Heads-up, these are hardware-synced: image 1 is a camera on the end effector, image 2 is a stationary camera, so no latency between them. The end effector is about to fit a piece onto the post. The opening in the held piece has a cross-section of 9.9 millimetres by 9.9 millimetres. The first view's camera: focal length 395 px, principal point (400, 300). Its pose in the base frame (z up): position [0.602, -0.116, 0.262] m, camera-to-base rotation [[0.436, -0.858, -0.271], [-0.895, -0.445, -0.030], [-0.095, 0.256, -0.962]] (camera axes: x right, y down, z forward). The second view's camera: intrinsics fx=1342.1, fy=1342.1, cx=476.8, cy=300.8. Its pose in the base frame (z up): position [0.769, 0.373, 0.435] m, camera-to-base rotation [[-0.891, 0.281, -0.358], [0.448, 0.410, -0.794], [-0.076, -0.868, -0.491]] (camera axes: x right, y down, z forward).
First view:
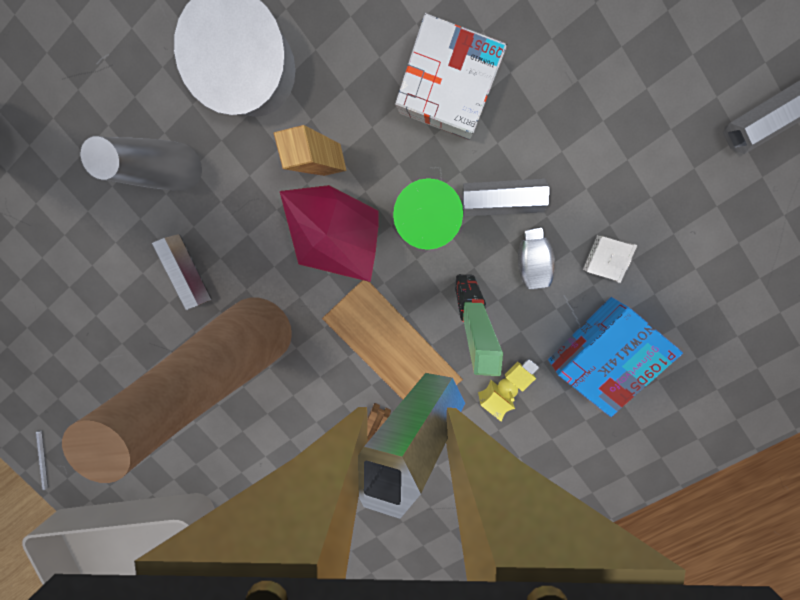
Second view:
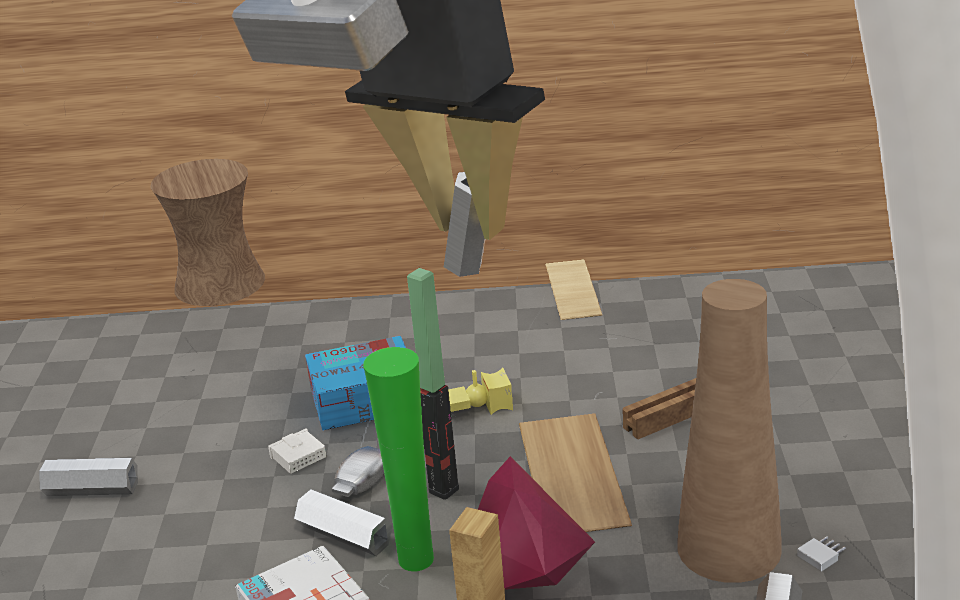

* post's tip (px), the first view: (488, 364)
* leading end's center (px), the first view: (437, 397)
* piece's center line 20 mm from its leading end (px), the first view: (419, 424)
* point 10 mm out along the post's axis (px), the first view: (492, 377)
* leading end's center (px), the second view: (462, 264)
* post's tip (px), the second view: (419, 272)
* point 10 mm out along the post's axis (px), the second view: (417, 254)
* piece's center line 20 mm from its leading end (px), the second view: (467, 231)
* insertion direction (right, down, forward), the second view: [0.08, 0.87, 0.49]
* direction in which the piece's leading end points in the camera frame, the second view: [-0.12, 0.75, 0.65]
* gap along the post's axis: 3 mm
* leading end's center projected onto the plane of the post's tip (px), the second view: (463, 270)
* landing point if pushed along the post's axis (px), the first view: (437, 392)
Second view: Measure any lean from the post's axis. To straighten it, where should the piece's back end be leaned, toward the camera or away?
It should be leaned away from the camera.
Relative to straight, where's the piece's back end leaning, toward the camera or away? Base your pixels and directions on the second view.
It's leaning toward the camera.
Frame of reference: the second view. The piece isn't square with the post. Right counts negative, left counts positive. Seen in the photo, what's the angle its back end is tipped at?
-10.5°
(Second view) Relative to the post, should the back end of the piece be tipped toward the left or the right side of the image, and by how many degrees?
Toward the left side, 10.5 degrees
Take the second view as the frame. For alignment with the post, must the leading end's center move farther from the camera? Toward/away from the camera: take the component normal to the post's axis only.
yes
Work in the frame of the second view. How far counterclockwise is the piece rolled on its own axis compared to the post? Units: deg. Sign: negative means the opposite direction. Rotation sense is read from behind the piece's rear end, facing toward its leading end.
0.4
